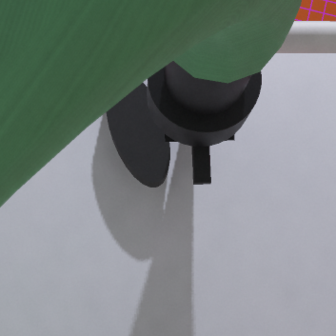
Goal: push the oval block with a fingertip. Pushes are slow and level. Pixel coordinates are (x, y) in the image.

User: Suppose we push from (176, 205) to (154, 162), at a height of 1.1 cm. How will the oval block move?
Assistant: It slides along with almost no turn.
